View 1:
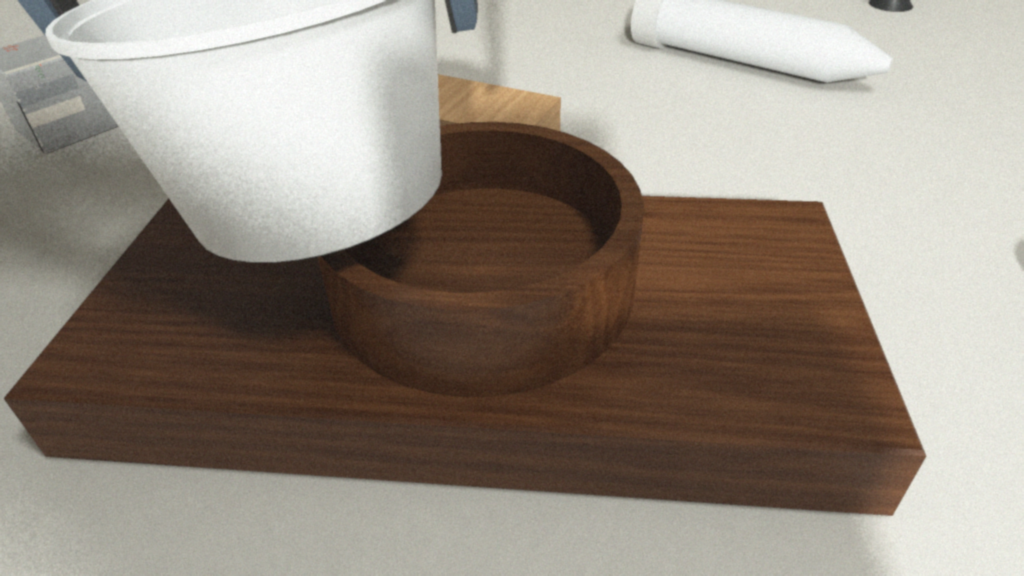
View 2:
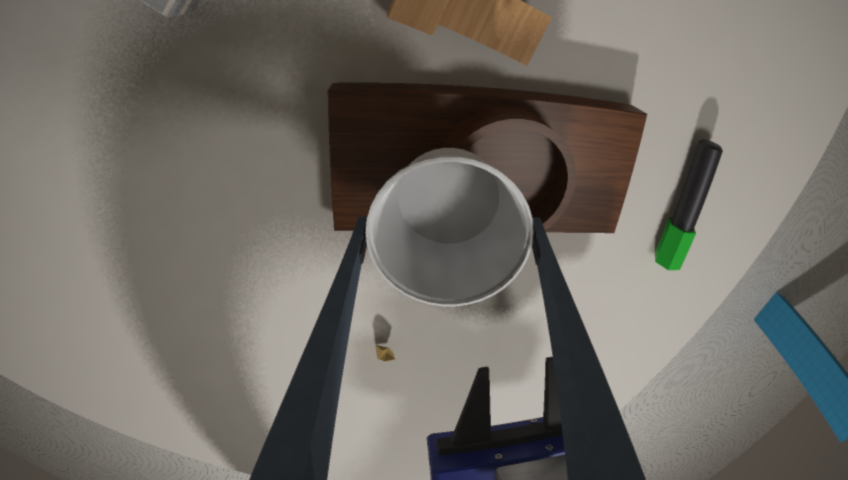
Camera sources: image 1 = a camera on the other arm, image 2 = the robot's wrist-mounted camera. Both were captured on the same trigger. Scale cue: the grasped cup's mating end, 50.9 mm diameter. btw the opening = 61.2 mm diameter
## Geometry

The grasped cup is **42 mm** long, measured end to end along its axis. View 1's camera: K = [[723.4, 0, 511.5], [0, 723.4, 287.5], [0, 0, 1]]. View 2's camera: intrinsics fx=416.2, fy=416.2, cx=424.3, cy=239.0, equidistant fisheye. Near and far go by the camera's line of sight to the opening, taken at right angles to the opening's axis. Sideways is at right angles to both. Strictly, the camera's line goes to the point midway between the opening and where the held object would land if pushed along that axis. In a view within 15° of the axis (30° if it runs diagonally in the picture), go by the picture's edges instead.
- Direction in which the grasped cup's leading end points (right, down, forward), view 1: [0.14, 0.81, 0.57]
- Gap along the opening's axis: 4 mm
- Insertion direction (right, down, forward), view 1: [0.02, 0.76, 0.65]
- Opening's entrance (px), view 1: (477, 199)
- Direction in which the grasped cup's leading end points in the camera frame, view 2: [0.04, -0.47, 0.88]
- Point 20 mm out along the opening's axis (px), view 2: (522, 204)
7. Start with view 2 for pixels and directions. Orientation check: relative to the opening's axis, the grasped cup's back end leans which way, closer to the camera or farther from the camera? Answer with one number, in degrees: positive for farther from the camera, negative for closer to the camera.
-7.4
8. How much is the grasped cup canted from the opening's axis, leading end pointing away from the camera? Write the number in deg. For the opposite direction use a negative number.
7.4
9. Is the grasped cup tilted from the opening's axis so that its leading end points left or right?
Right
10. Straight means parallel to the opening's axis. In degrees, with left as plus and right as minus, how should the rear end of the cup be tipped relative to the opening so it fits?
-4.2°
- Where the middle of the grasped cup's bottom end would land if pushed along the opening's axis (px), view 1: (324, 209)
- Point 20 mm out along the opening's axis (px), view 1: (471, 113)
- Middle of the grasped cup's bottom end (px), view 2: (448, 198)
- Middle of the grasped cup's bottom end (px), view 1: (320, 194)
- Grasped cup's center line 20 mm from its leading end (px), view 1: (290, 101)
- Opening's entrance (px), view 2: (511, 186)
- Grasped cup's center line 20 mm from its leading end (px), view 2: (449, 215)
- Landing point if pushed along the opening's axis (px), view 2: (447, 194)
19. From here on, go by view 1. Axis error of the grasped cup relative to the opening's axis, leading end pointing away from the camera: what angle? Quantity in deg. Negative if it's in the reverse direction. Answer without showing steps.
-6.5
